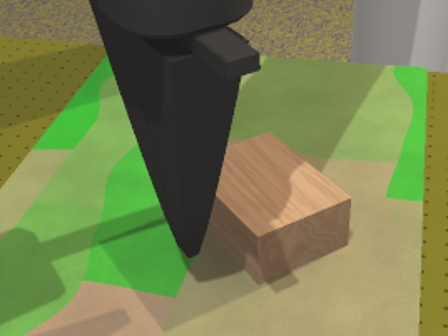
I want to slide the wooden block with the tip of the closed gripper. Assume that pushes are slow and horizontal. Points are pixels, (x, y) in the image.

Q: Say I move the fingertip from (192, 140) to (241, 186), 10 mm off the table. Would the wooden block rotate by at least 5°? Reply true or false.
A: false
